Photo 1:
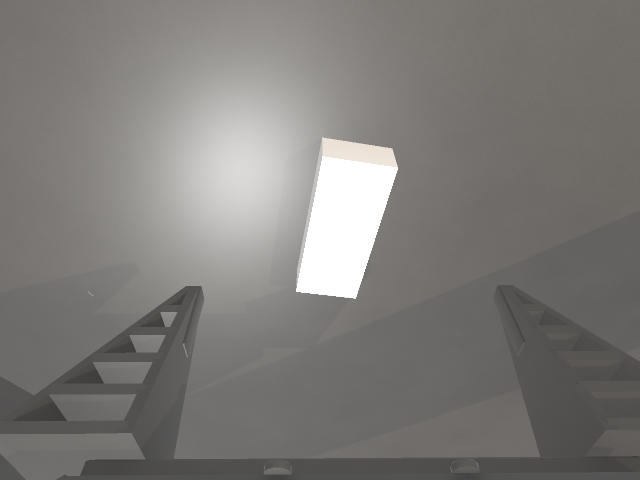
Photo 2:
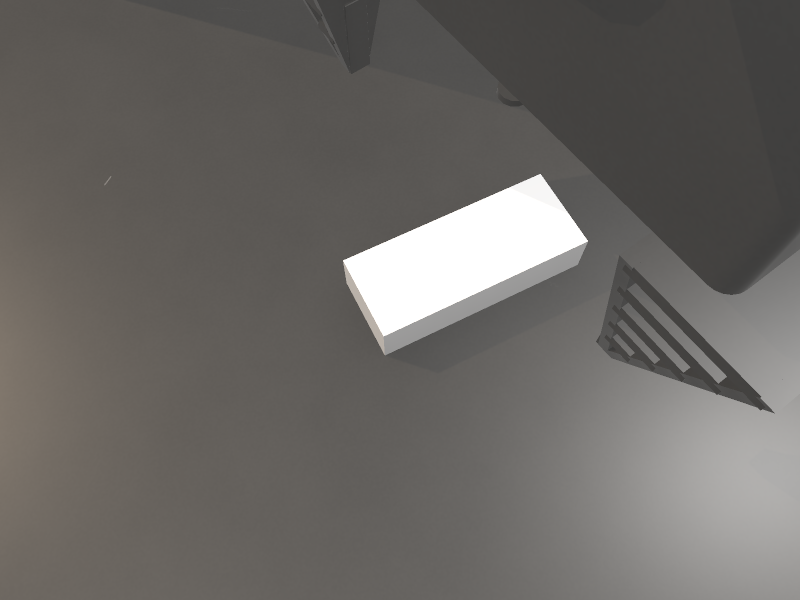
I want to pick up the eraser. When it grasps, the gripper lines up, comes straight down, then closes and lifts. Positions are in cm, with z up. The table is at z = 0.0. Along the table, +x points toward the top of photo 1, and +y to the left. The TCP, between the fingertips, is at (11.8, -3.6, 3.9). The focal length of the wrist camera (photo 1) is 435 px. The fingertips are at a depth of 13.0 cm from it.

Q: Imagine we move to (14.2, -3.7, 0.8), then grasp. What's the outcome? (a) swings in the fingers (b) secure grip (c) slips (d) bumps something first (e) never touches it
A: b

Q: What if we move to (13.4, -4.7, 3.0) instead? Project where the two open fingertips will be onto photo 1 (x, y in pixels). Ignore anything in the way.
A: (237, 232) and (536, 231)

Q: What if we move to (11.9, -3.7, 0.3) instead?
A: (227, 218) and (467, 217)

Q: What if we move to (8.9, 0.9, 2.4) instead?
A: (101, 319) and (340, 318)

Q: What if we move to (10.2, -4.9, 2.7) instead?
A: (256, 299) and (509, 298)

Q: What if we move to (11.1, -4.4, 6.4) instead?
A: (221, 379) and (550, 378)

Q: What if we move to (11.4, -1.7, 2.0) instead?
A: (161, 259) and (419, 258)
